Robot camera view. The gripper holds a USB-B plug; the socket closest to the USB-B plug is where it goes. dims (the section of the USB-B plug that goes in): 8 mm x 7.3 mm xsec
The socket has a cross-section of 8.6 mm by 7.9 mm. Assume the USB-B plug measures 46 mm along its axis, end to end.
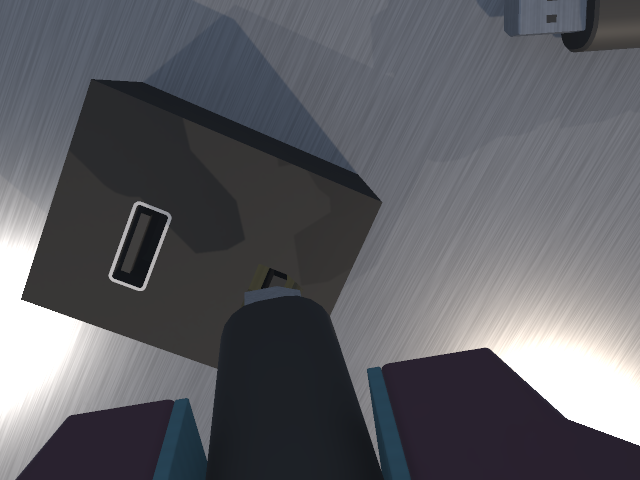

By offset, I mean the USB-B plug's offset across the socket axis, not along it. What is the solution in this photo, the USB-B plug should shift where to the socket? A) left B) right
A
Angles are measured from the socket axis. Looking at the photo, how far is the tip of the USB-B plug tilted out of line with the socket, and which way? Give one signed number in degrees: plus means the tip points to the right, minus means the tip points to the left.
-3°
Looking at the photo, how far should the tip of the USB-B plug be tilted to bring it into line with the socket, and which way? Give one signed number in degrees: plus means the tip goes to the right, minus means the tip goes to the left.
3°
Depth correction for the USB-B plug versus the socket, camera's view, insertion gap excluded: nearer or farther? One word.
farther
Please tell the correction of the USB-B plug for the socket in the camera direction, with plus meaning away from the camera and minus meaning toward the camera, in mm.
+2 mm
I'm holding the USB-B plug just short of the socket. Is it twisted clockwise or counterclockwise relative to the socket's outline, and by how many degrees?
Counterclockwise, 32 degrees.
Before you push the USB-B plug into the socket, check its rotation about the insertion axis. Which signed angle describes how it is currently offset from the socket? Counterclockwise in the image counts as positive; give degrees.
+32°
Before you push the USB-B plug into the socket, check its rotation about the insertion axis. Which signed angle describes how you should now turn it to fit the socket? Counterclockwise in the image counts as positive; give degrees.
-32°
